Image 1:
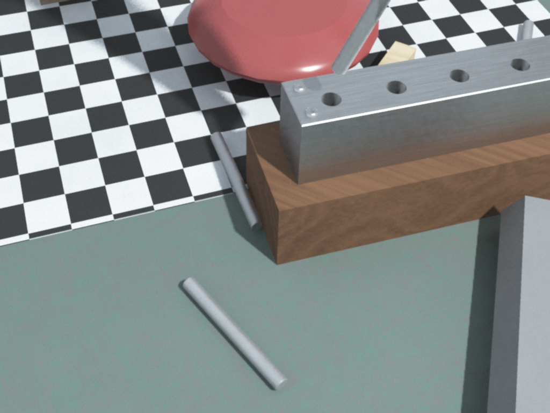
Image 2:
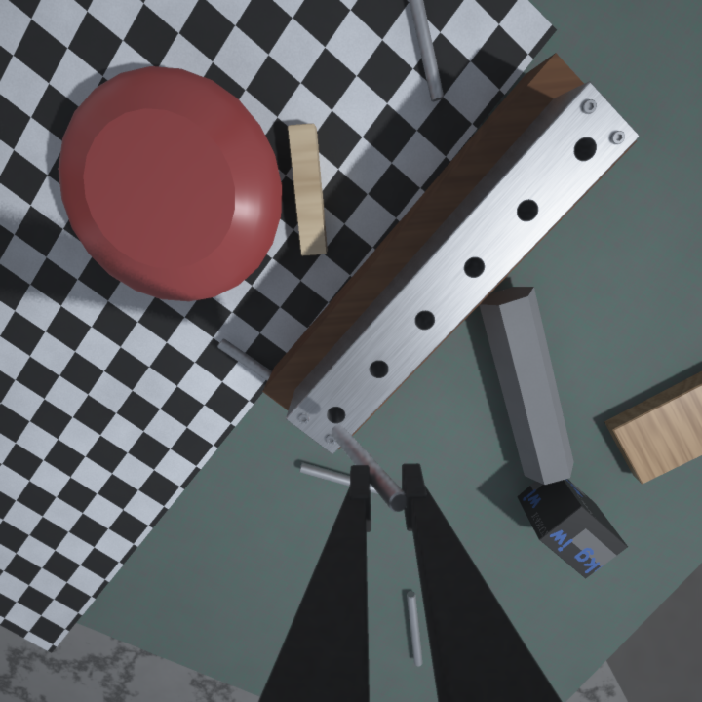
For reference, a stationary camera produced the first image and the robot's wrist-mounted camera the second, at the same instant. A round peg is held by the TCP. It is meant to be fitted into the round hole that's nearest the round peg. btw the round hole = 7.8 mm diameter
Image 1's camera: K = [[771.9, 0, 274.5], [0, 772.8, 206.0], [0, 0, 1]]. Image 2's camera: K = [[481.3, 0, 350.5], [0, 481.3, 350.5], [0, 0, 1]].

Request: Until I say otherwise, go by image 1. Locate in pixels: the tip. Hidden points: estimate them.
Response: (338, 70)
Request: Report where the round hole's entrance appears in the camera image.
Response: (331, 99)
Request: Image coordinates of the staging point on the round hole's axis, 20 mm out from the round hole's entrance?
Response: (335, 56)
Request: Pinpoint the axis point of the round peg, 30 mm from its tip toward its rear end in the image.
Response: (376, 6)
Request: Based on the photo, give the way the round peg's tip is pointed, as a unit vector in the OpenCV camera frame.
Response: [-0.37, 0.57, 0.74]
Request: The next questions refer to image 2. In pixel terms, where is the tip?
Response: (337, 431)
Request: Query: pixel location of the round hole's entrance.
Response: (336, 415)
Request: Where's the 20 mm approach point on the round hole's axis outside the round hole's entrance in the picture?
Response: (333, 438)
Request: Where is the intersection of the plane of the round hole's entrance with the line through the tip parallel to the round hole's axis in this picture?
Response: (339, 414)
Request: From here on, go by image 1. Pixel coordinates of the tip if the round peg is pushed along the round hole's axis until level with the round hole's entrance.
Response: (334, 100)
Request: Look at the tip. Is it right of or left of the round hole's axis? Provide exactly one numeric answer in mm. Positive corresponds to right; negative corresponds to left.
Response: +1.3
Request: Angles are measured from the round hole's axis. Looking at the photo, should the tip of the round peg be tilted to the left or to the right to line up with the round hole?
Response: To the right.
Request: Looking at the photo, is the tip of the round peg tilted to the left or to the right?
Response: To the left.
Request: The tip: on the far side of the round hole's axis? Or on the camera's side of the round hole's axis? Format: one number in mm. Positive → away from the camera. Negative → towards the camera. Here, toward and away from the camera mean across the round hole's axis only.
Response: -0.5
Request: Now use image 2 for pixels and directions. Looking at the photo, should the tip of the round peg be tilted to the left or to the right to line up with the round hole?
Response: To the right.
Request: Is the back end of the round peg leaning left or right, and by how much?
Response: Right, 18°
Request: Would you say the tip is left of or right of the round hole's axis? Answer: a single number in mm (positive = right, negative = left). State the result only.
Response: +1.4
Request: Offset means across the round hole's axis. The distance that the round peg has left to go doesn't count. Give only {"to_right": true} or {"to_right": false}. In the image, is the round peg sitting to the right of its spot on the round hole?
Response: {"to_right": true}
